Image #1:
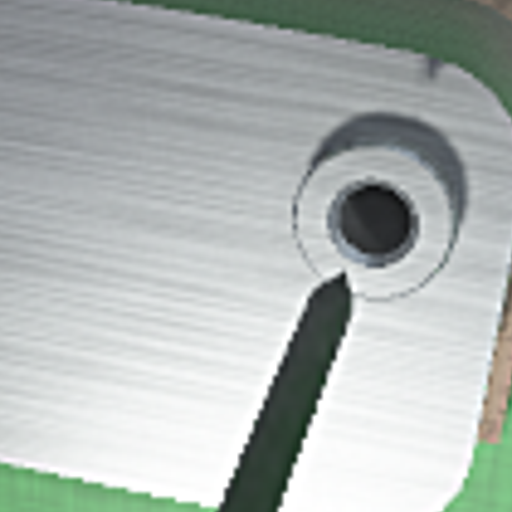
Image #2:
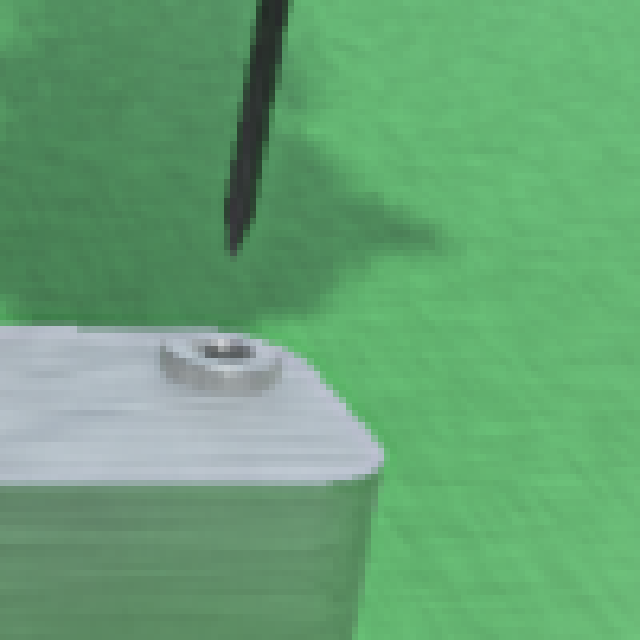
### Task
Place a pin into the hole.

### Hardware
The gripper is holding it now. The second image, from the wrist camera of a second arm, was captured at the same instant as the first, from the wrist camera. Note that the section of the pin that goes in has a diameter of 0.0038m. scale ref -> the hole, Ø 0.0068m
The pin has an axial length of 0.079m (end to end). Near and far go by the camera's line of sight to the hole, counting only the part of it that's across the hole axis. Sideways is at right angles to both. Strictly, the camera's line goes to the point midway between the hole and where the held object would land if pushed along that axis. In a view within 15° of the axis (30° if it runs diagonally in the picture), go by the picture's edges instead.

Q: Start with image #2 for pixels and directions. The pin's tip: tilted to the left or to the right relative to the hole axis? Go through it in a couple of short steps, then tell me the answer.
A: Tip at [231, 257]
20 mm back along its center line: [257, 100]
If it were straight, that would be at [252, 96]
The difference has a component of 6.1 px to the right
At about 8.44 px/mm, that's 6.1 / 8.44 = 0.7 mm
Its rear end leans asin(0.7 / 20) = 2° that way, so its tip points to the left
Final answer: left
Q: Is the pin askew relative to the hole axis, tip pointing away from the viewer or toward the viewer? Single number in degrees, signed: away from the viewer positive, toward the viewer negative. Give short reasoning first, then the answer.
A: If it were straight, the pin would be seen about 74° from end-on
It's seen about 70° from end-on
Its rear end leans 74 - 70 = 4° toward the viewer, so its tip points away from the viewer
Final answer: +4
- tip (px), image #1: [343, 274]
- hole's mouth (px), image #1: [373, 223]
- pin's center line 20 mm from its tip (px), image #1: [294, 395]
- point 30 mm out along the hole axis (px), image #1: [306, 356]
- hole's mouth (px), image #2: [222, 349]
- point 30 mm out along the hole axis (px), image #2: [252, 113]
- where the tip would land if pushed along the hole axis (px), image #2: [219, 350]
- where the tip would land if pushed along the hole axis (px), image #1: [367, 227]
